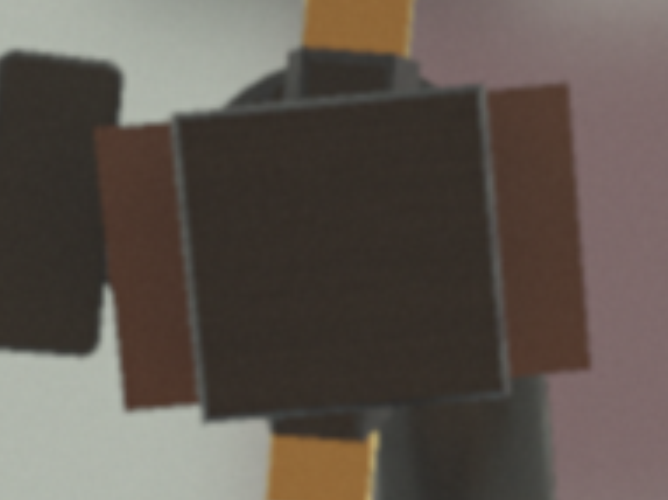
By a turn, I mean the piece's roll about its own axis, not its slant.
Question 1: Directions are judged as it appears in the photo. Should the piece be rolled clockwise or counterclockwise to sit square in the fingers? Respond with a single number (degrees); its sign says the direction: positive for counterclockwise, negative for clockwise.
-10
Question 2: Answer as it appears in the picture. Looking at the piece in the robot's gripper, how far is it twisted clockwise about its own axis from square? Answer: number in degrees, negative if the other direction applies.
-10
